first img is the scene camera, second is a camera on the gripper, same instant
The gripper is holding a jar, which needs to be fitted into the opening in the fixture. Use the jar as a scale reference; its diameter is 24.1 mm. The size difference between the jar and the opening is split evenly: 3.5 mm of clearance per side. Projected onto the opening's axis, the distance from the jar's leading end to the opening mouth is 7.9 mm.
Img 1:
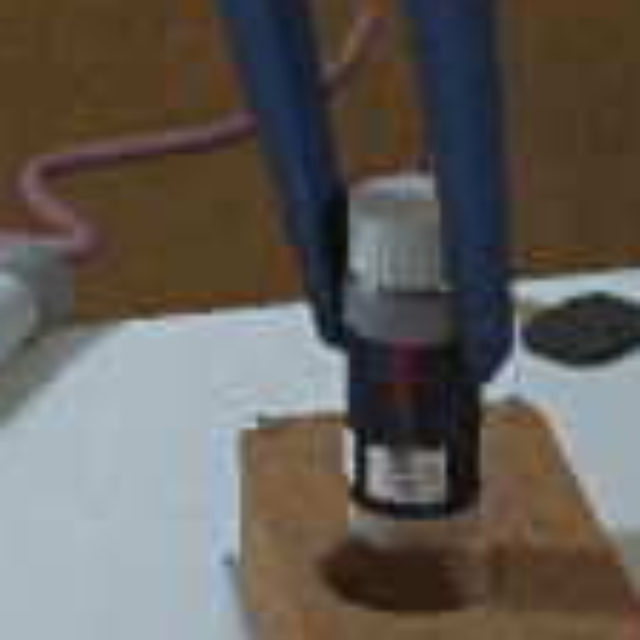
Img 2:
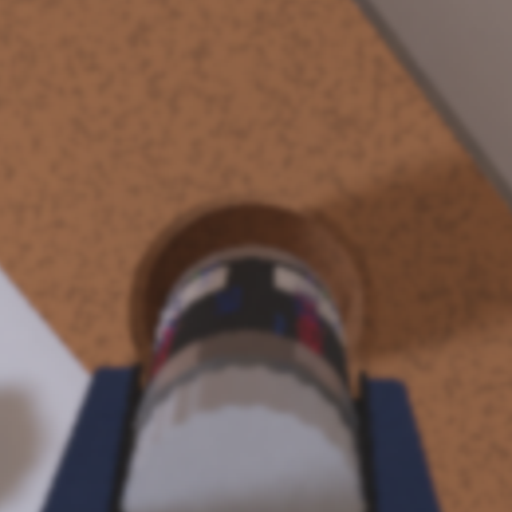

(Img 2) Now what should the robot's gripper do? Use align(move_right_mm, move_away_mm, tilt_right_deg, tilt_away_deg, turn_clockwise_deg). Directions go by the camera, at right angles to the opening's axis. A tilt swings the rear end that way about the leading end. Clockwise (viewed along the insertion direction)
align(0.0, 0.1, 0, 0, 0)
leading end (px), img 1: (414, 529)
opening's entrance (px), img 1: (414, 568)
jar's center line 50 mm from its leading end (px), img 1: (413, 273)
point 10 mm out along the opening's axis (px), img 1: (414, 518)
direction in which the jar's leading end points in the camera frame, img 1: [0.02, 0.94, 0.33]
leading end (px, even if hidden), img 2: (252, 330)
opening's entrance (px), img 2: (253, 314)
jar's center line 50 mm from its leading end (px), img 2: (246, 465)
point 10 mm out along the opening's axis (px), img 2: (252, 335)
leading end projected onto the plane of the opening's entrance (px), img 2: (252, 314)
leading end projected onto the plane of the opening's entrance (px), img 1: (414, 568)

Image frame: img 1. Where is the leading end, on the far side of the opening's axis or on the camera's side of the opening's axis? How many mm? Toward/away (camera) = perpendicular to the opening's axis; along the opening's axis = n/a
far side, 0.1 mm
